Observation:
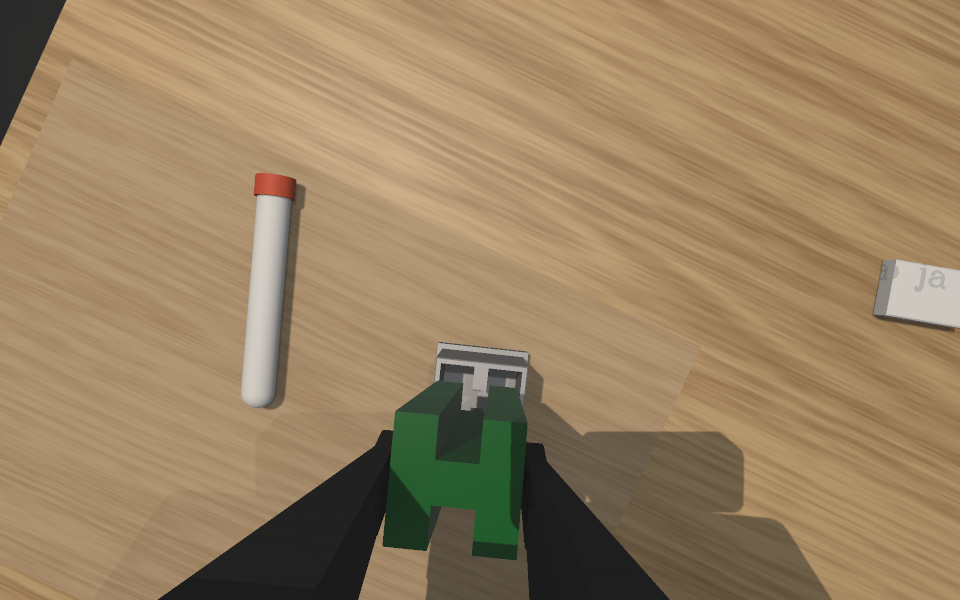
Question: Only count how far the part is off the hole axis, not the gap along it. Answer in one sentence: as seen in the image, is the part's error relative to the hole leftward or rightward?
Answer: Its error is leftward.

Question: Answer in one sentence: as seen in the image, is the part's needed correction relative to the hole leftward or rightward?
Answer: Its needed correction is rightward.

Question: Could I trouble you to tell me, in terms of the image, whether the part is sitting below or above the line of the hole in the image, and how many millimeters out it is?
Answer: Below, 1 mm

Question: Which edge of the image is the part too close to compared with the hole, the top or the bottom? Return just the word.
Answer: bottom

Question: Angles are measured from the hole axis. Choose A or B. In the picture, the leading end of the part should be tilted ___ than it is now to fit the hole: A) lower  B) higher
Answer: B

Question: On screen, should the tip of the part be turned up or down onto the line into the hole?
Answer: up
